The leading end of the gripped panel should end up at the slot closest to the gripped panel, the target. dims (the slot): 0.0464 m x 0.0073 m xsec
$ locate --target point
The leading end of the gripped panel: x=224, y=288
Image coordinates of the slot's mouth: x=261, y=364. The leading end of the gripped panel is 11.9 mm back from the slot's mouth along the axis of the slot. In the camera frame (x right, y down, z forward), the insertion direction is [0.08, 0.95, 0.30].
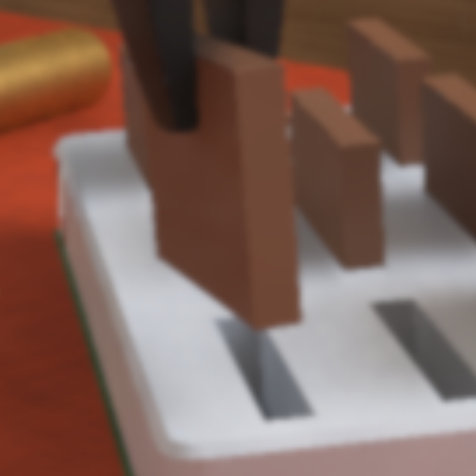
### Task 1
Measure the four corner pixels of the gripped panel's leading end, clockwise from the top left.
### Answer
x=156, y=258, x=197, y=251, x=302, y=324, x=255, y=332

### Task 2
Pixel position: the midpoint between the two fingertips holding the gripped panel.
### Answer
x=212, y=127

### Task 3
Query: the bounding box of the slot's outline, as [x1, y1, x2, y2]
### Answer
[213, 314, 316, 421]

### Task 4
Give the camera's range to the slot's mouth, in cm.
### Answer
30.4 cm

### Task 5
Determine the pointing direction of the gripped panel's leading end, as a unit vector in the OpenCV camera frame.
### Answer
[0.10, 0.96, 0.26]

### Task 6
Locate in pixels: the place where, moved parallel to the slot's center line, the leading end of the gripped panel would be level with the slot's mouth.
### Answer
x=229, y=364

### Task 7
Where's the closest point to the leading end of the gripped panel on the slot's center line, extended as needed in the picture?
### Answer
x=256, y=288

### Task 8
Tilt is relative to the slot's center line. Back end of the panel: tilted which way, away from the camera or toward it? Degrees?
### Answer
Away from the camera, 1.7°

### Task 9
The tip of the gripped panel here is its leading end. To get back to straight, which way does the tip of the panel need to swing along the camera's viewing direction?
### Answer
Away from the camera

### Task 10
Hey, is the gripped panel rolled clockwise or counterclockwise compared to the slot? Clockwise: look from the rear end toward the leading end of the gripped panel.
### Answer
counterclockwise
